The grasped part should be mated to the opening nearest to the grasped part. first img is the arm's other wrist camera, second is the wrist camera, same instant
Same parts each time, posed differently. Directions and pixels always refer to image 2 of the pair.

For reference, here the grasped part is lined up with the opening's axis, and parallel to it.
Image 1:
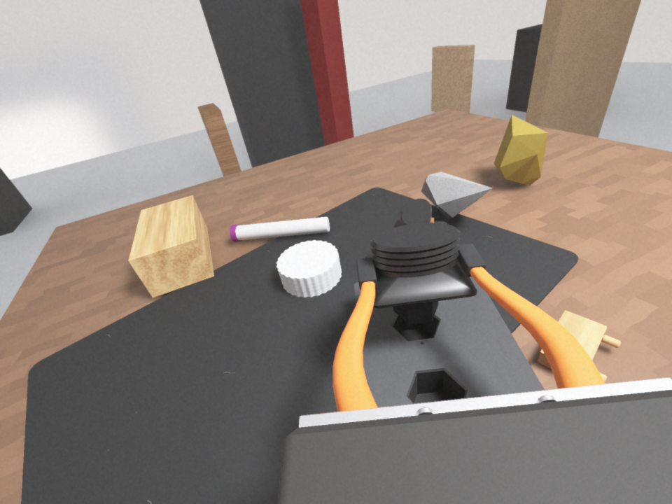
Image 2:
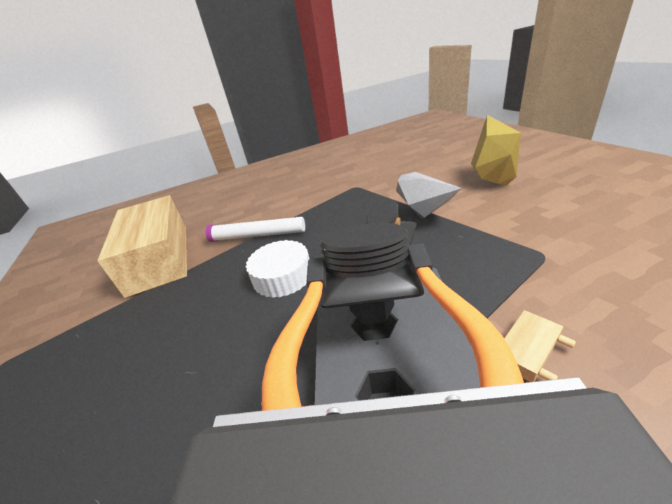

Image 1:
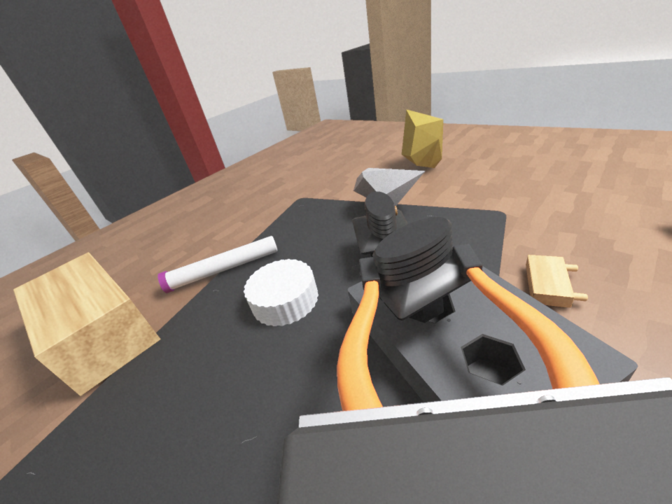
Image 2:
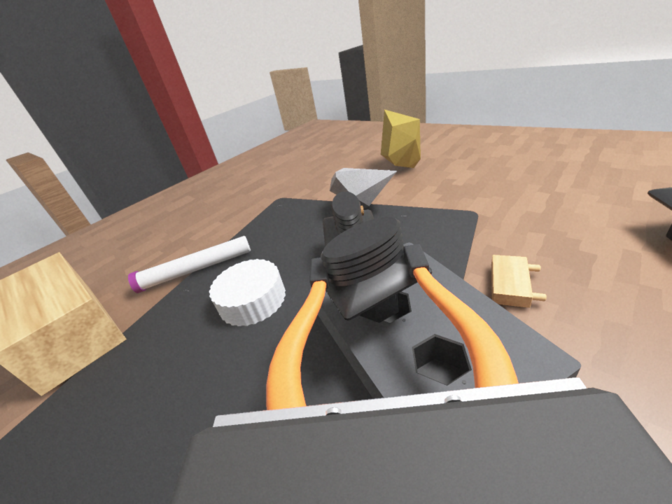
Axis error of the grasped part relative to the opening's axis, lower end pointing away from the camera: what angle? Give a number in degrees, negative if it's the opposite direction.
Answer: 3

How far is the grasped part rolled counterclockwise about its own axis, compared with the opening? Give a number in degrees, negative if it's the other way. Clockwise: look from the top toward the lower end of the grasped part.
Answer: -2
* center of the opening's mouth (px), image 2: (388, 304)

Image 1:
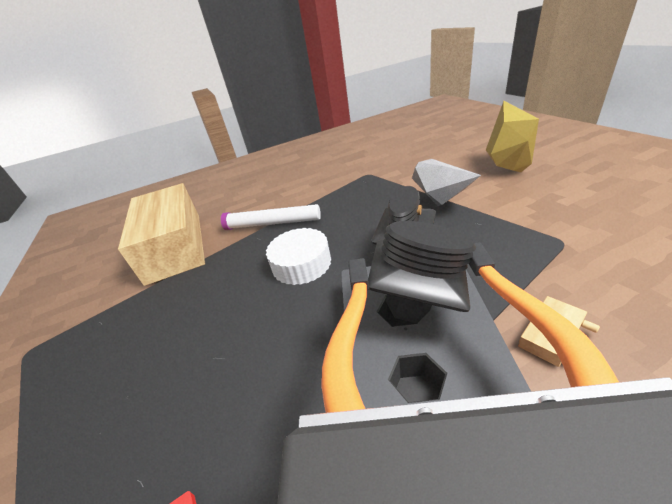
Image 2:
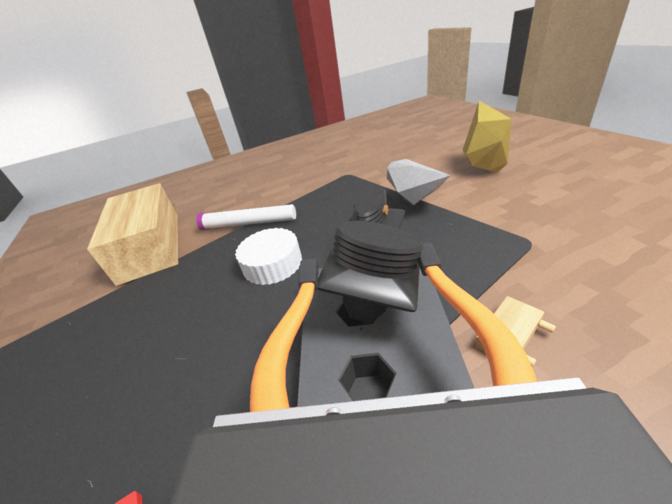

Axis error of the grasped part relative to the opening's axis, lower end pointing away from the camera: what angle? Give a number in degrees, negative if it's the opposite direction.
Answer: 1

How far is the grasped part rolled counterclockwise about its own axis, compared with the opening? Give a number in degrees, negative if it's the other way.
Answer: -15
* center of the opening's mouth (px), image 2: (359, 308)

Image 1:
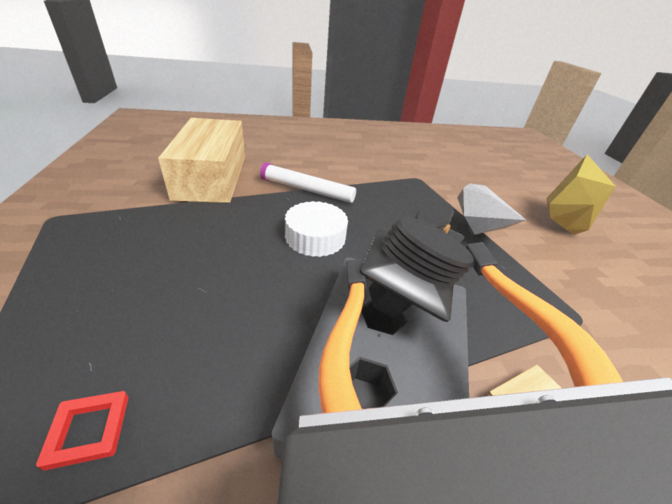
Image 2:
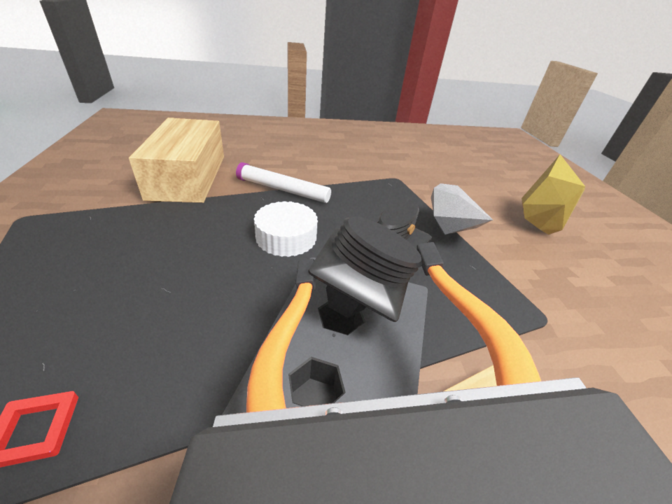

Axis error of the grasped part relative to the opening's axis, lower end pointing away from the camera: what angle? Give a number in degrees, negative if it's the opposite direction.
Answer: 3

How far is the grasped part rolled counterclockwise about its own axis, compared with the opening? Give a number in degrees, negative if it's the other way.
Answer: -3
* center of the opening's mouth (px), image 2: (341, 314)
